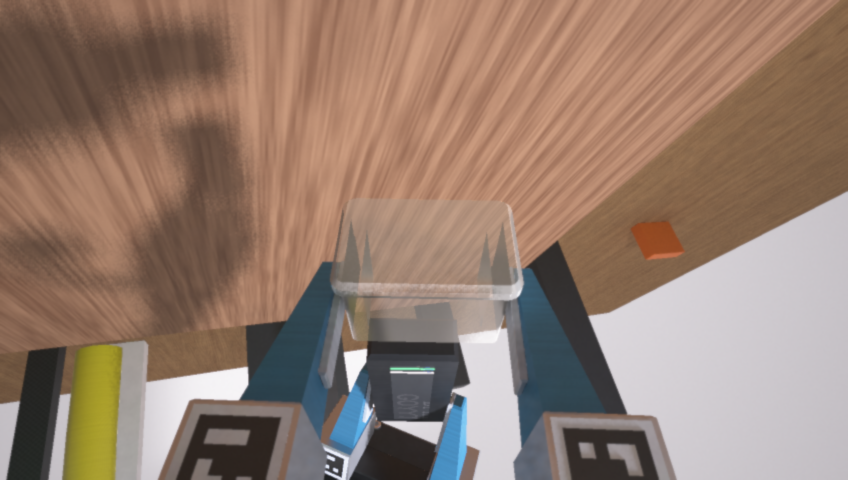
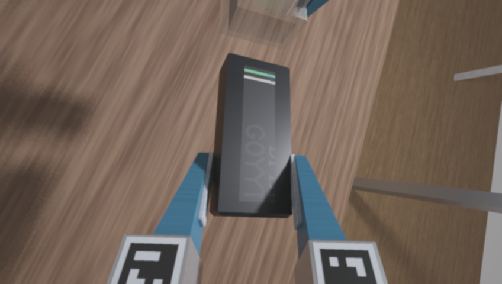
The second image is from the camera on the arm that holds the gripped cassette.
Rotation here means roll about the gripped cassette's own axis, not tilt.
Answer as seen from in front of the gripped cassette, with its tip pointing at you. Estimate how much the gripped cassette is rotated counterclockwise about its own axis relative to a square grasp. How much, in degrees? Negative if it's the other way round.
+21
